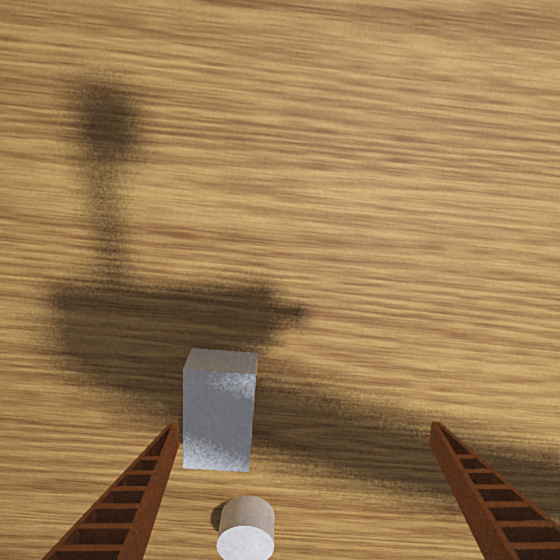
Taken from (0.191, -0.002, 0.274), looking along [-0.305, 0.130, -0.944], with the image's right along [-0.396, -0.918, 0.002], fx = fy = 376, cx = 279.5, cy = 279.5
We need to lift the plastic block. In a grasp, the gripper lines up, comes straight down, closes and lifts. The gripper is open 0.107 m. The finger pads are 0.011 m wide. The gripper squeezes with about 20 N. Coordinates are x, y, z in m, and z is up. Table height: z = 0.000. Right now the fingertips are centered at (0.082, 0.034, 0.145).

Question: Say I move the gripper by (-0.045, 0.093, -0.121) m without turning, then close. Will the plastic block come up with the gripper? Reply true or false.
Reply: true

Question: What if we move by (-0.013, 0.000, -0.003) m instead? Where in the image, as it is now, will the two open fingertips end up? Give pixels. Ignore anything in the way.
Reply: (194, 450) and (435, 449)

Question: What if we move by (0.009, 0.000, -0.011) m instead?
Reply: (175, 401) and (415, 400)
